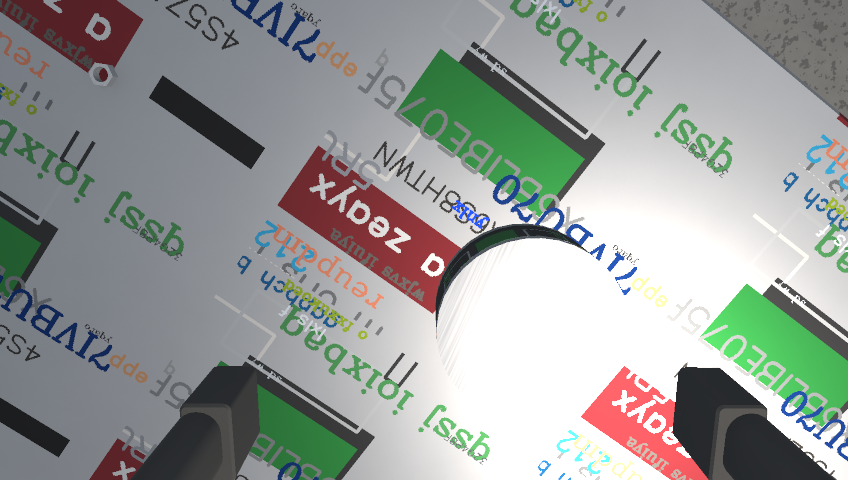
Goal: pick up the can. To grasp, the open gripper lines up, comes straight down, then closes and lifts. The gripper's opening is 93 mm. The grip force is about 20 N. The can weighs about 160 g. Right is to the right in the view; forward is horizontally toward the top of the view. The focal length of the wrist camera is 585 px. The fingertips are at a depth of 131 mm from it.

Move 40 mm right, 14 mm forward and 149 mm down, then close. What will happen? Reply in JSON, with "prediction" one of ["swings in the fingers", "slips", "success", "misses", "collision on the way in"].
{"prediction": "slips"}

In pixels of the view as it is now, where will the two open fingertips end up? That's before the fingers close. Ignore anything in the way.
[431, 222] and [630, 223]

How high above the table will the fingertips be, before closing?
10 mm

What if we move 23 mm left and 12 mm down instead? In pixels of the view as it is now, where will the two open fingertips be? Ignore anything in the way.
[179, 376] and [559, 377]

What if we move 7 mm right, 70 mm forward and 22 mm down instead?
[296, 81] and [692, 81]
